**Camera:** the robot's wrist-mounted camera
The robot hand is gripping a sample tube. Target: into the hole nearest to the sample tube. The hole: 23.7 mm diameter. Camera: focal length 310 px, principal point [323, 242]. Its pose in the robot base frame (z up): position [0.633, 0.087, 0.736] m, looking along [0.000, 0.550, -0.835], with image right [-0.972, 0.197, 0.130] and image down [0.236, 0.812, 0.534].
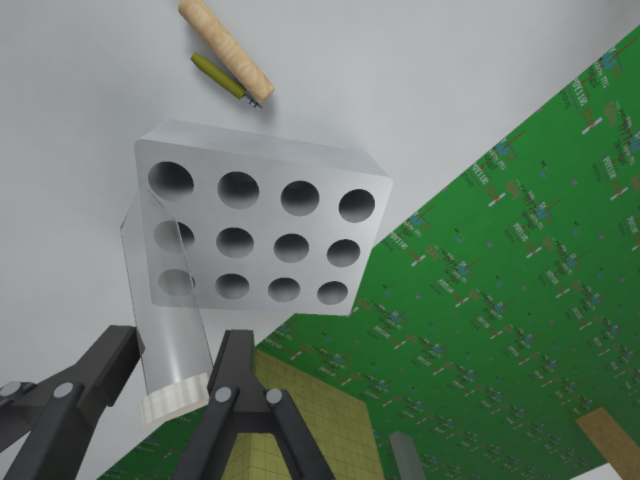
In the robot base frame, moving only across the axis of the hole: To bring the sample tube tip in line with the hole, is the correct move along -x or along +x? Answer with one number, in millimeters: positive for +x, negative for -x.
-3.6

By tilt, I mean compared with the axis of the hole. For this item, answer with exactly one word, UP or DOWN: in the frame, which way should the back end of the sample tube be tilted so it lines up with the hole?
UP

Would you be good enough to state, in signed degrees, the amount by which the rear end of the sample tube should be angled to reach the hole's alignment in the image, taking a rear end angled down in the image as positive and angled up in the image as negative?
-30°

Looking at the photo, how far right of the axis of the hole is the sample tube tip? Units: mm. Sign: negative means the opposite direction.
-4.7

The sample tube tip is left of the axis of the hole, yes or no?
yes

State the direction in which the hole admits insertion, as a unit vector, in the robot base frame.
[0.00, 0.00, -1.00]

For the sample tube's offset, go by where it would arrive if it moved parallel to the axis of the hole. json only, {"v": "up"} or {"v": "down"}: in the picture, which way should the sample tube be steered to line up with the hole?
{"v": "down"}

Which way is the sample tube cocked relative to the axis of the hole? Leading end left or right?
left

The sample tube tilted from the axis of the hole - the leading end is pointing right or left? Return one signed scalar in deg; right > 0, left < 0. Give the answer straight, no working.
-16

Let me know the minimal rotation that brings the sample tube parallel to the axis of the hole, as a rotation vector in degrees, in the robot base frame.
[33, 11, 0]
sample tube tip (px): [142, 192]
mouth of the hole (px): [171, 182]
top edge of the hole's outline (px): [165, 161]
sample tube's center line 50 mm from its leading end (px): [162, 286]
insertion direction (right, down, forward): [-0.13, -0.53, 0.84]
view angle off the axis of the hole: 27°
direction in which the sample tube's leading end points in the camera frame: [-0.39, -0.84, 0.38]
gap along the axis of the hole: 25.8 mm
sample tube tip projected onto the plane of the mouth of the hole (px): [159, 173]
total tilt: 35°
